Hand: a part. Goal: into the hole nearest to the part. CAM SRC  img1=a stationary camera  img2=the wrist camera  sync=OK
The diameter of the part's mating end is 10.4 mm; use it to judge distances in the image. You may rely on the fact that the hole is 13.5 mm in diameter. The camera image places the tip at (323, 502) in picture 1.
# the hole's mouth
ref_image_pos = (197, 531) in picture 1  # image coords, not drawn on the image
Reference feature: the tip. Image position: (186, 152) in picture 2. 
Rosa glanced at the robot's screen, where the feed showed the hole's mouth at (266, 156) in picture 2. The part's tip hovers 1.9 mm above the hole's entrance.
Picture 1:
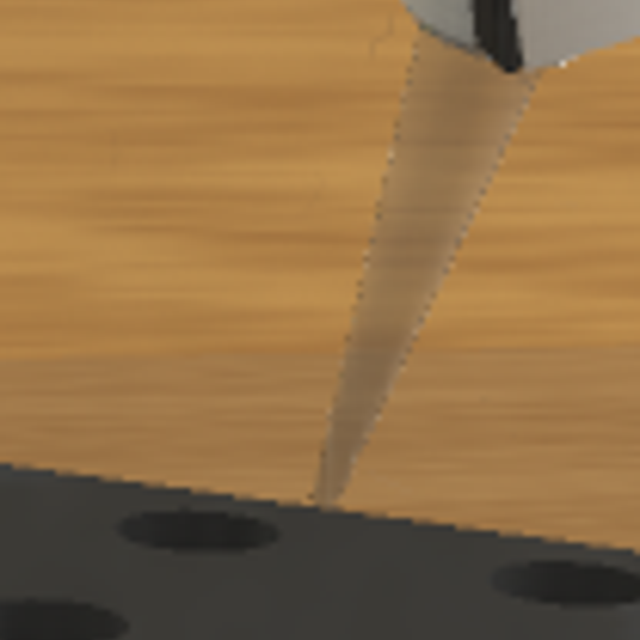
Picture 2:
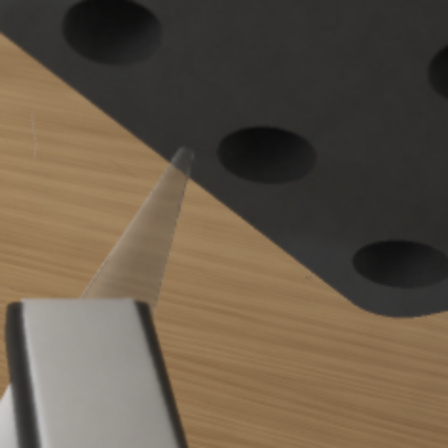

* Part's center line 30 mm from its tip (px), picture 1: (437, 173)
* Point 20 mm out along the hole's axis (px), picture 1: (207, 289)
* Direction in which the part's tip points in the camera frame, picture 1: [-0.30, 0.83, 0.47]
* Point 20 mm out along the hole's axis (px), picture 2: (256, 274)
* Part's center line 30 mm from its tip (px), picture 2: (126, 287)
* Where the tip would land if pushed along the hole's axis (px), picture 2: (187, 142)
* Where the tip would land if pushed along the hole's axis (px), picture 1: (322, 524)
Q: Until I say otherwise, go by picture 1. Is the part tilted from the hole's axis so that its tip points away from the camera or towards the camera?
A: Away
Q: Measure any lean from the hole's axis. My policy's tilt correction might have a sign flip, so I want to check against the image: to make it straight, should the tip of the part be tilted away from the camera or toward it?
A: The tip should be tilted toward the camera.
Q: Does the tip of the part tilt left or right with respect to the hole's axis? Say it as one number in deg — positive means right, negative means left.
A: -15
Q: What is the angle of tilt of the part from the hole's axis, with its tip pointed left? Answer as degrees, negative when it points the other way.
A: 15
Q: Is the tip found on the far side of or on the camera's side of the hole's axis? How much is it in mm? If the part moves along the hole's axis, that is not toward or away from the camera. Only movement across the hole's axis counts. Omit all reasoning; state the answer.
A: Far side, 4.0 mm
